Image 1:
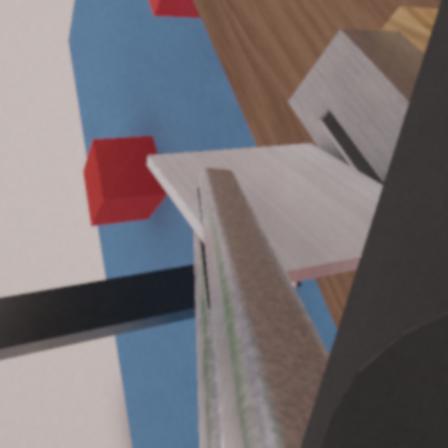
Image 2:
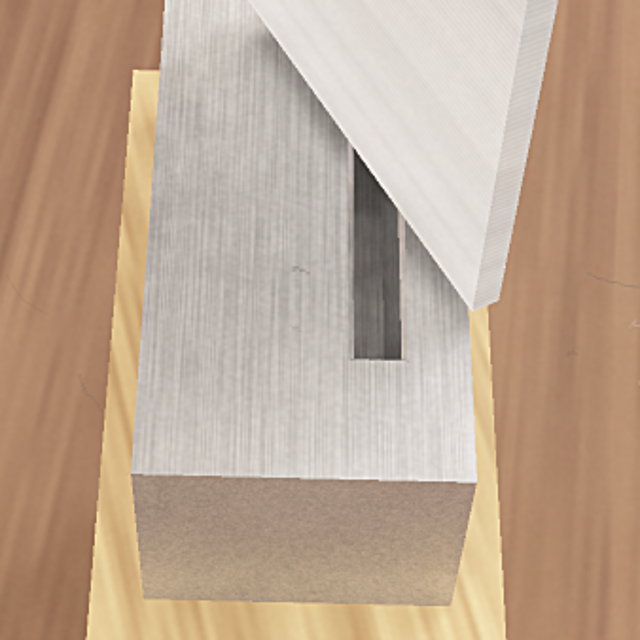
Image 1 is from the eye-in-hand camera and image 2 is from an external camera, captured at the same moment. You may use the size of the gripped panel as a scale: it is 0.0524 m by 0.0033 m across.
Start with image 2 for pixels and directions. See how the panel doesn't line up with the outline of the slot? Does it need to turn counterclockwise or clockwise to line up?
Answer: clockwise

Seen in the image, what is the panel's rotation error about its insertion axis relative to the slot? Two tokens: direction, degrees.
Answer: anticlockwise 28

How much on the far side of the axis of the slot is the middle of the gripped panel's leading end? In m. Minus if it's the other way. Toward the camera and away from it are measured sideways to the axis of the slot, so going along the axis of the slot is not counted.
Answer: 0.0012

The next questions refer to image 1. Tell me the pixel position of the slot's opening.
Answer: [372, 182]

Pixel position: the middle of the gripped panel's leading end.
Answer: [372, 185]

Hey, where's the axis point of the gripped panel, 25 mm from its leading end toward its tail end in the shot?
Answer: [304, 193]

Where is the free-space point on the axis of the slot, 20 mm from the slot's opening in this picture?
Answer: [320, 189]

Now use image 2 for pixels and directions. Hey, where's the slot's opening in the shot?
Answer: [375, 164]

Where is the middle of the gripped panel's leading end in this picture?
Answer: [366, 144]

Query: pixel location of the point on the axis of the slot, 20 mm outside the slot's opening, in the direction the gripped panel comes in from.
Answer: [387, 31]

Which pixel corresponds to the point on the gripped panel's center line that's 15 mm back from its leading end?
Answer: [375, 44]

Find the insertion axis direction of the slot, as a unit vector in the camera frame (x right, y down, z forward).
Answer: [-0.02, 0.51, 0.86]

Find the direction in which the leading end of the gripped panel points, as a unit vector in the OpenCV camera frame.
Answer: [-0.02, 0.51, 0.86]

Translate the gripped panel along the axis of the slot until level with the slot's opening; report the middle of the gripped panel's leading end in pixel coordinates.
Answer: [365, 156]

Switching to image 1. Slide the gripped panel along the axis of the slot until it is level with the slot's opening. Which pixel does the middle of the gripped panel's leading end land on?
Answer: [377, 184]
